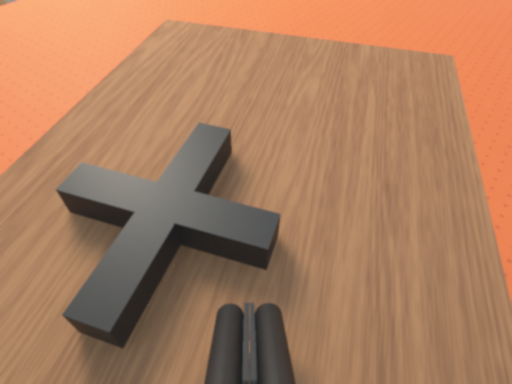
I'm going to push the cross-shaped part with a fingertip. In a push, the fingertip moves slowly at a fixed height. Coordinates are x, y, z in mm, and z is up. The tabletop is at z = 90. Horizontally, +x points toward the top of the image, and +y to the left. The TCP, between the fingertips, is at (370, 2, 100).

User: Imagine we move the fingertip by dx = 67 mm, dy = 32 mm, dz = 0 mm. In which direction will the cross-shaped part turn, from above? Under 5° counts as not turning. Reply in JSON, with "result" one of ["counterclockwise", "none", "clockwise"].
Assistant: {"result": "counterclockwise"}
